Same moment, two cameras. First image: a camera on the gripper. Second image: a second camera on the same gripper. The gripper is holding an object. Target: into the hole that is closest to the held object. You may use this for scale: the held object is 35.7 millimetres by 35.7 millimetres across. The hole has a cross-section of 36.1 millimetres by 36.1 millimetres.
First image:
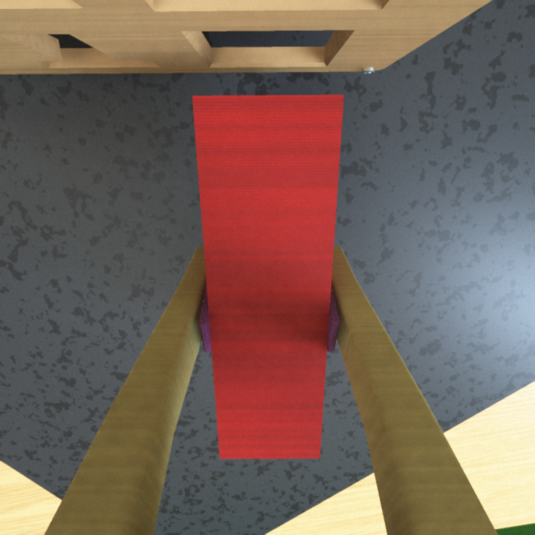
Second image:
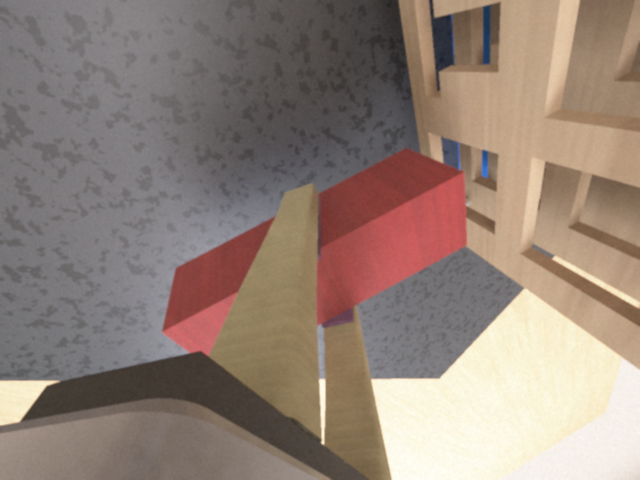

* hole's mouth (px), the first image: (268, 52)
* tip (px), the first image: (268, 103)
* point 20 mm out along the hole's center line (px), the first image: (268, 131)
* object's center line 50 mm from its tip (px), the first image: (268, 267)
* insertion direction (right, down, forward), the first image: [-0.01, -0.94, -0.35]
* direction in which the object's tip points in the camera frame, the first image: [-0.01, -0.94, -0.35]
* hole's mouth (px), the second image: (460, 181)
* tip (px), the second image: (435, 194)
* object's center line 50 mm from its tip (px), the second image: (335, 247)
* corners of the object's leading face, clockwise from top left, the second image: (406, 147), (464, 171), (467, 244), (417, 209)
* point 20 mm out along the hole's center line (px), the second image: (421, 202)
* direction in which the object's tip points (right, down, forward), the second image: [0.88, -0.47, 0.04]
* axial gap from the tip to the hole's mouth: 13 mm
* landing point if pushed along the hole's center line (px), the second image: (460, 181)
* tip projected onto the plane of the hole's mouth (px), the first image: (267, 52)
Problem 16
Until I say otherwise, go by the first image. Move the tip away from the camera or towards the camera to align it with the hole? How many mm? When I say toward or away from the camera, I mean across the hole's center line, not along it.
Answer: 0 mm
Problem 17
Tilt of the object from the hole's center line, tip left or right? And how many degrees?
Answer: 0 degrees
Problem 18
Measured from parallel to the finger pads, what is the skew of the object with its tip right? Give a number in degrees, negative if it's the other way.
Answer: 0
